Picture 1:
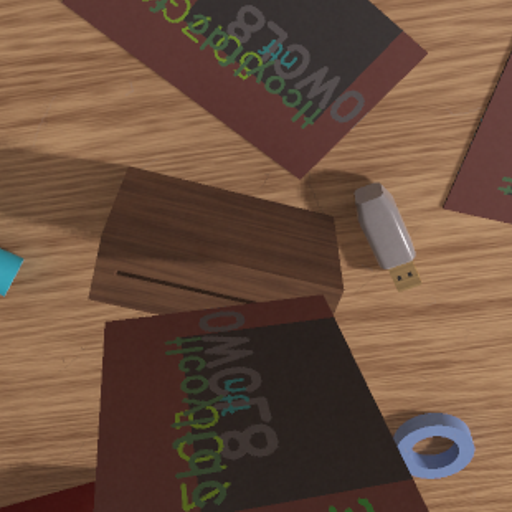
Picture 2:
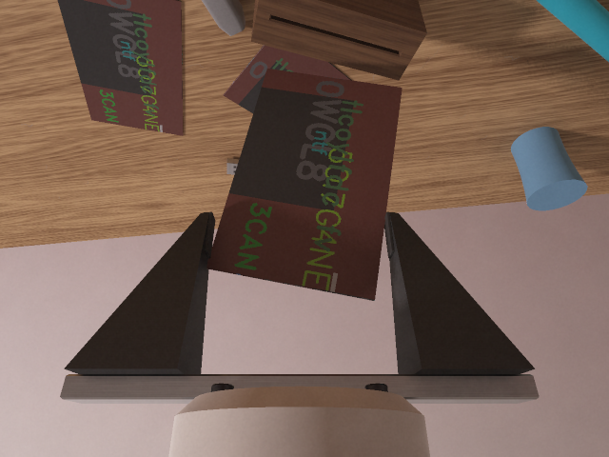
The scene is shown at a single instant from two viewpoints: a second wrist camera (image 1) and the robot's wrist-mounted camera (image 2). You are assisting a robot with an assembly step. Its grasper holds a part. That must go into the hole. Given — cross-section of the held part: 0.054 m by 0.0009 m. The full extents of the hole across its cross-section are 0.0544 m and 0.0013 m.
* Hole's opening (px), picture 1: (215, 296)
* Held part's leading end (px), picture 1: (217, 308)
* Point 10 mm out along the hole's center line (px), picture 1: (212, 321)
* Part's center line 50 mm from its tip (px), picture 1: (251, 469)
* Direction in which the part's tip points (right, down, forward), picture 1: [-0.20, -0.33, 0.92]
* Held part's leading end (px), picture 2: (333, 78)
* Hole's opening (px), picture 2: (338, 36)
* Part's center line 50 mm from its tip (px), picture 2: (310, 186)
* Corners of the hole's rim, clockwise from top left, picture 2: (274, 16), (398, 51), (397, 54), (273, 20)
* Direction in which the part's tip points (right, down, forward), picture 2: [0.20, -0.91, 0.37]
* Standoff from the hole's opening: 14.3 mm
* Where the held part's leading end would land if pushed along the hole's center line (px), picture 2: (332, 55)
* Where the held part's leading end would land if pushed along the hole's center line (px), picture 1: (221, 271)
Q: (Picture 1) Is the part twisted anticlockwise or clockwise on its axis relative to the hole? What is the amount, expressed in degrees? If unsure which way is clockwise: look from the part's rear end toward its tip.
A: Anticlockwise, 16 degrees
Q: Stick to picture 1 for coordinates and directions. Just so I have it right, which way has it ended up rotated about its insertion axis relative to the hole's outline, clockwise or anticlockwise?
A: Anticlockwise
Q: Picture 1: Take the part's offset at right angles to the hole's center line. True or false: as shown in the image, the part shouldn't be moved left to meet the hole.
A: False
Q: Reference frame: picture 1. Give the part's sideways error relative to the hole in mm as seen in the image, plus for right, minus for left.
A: +0.8 mm
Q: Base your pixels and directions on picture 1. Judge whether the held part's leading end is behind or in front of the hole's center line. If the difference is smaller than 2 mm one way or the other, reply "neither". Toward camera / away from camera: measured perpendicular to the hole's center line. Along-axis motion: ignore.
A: In front
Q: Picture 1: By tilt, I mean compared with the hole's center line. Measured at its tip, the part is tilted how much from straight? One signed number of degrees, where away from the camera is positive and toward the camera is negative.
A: +9°
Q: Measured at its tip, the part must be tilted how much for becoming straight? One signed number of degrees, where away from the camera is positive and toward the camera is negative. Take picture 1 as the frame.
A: -9°
